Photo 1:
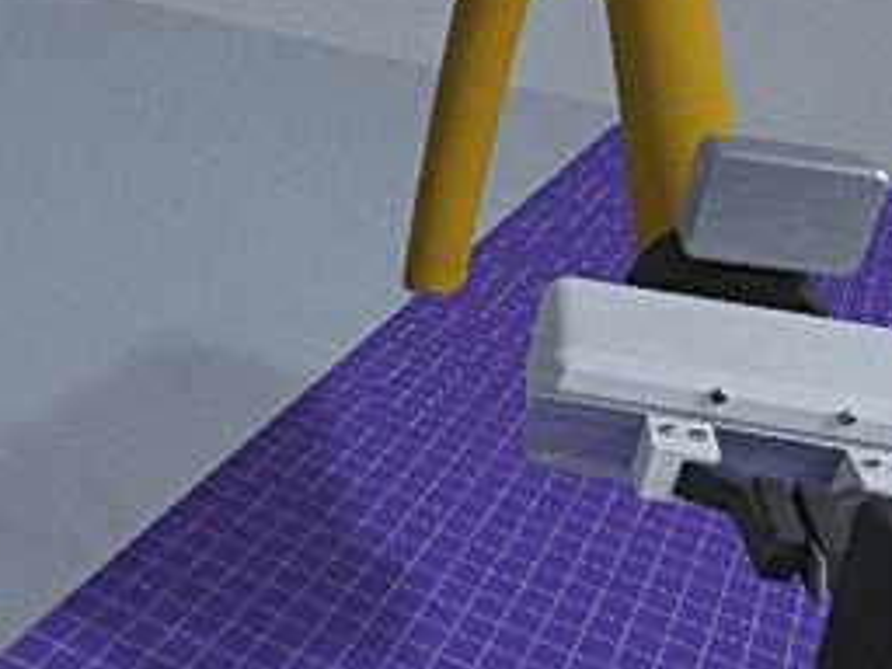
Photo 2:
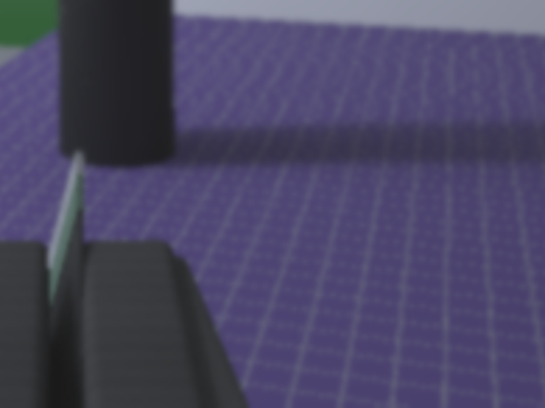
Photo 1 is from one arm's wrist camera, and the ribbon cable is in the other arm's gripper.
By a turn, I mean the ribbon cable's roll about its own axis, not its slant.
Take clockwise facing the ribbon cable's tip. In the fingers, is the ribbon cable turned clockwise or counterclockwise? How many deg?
15° counterclockwise
